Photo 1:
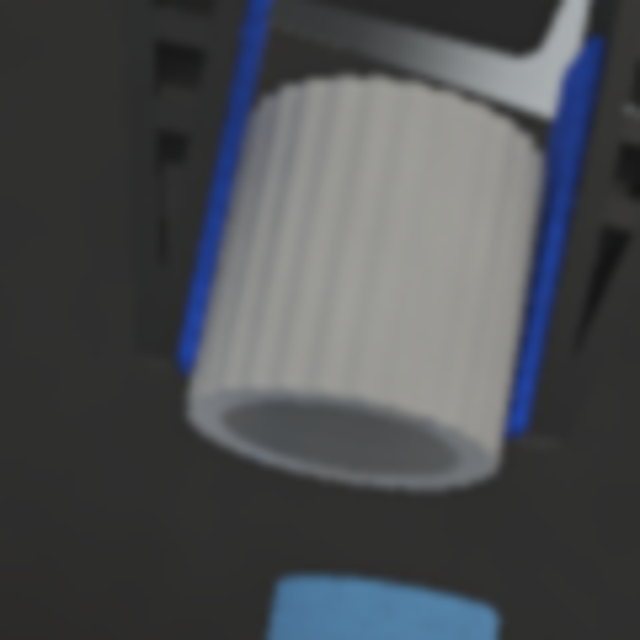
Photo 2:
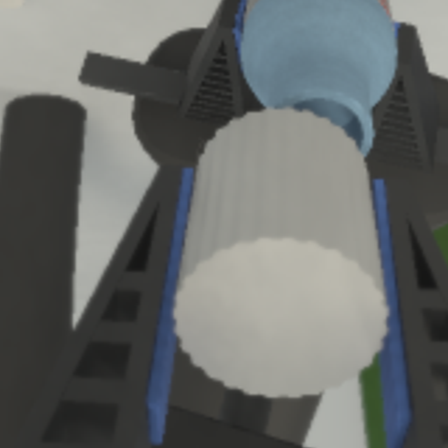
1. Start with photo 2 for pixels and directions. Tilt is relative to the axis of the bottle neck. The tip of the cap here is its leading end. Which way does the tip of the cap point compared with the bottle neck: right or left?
Left
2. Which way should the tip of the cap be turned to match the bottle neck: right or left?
Right
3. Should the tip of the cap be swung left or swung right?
It should be swung right.
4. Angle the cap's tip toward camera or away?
toward
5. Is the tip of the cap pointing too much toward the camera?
No
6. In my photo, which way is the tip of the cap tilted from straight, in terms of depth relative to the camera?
Away from the camera
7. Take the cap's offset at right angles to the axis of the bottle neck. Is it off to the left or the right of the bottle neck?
left
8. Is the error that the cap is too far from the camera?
No
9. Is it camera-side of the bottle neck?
Yes.
